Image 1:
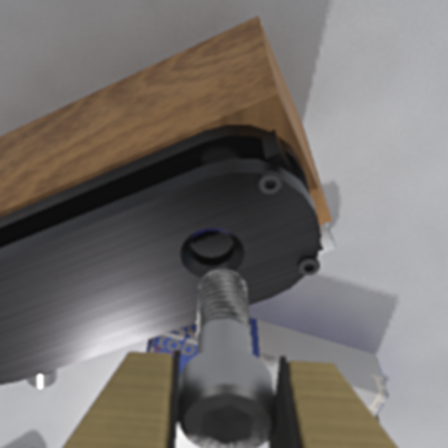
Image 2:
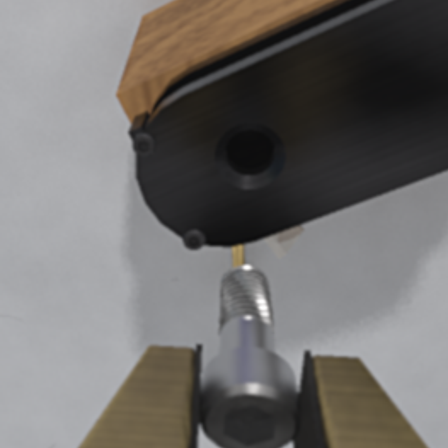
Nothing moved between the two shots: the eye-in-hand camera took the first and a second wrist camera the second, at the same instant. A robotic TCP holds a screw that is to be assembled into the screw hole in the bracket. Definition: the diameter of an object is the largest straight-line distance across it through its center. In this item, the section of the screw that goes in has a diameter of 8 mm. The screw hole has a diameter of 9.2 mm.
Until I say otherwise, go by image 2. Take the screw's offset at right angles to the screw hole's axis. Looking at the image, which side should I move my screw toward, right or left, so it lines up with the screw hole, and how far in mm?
Right, 1 mm
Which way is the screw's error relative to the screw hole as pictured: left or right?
Left
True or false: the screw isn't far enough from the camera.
False
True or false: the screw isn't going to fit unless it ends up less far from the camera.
True
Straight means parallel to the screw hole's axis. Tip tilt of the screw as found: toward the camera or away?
As found, the tip is tilted 4.0° toward the camera.
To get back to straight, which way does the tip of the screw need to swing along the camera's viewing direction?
Away from the camera
